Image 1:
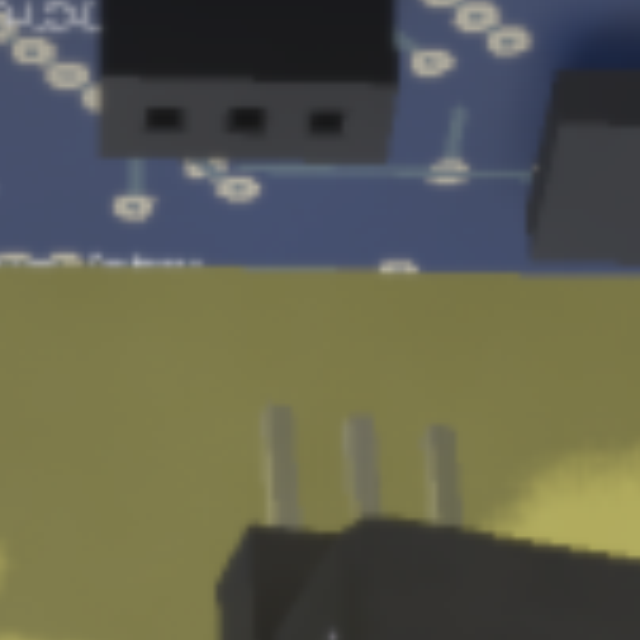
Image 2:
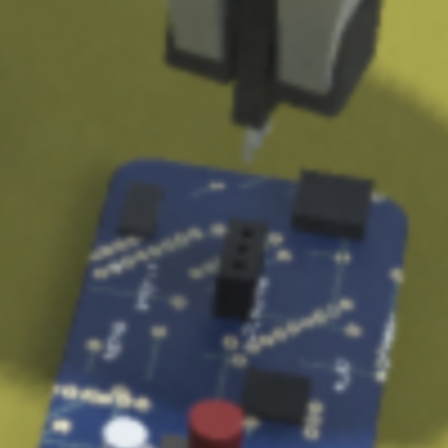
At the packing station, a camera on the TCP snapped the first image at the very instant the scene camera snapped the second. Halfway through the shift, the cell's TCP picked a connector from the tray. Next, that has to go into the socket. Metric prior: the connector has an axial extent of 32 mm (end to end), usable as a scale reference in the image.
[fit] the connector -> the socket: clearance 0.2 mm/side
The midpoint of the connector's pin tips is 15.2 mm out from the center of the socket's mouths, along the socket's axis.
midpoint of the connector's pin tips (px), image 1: x=357, y=422
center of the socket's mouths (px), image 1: x=246, y=121
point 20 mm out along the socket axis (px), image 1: x=254, y=520
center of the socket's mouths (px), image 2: x=242, y=248
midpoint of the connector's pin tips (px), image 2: x=256, y=145
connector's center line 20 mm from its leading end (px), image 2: x=268, y=28
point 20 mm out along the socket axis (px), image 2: x=255, y=138
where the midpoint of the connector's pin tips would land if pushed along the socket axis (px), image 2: x=247, y=229
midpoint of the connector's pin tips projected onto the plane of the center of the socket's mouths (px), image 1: x=346, y=124

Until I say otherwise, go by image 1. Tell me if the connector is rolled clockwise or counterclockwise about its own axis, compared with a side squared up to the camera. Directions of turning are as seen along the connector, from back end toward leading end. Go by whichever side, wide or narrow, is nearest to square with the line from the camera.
clockwise

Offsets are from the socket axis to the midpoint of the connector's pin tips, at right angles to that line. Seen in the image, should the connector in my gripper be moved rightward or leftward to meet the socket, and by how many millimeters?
Leftward, 4.3 mm

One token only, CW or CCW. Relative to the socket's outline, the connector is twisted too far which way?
CW

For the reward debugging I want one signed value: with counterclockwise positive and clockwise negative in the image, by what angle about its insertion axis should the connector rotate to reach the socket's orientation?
13°

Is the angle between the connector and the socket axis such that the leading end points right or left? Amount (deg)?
left, 2°

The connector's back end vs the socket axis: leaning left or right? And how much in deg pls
right, 2°
